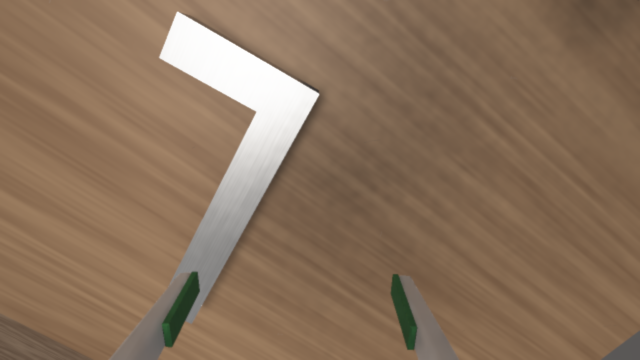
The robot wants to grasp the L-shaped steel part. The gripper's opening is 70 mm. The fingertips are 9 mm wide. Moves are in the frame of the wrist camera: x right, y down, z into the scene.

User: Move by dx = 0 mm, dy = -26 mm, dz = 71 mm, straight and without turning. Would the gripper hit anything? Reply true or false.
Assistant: true

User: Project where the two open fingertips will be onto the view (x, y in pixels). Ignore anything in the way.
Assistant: (241, 199) and (365, 201)

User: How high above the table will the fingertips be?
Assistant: 8 mm
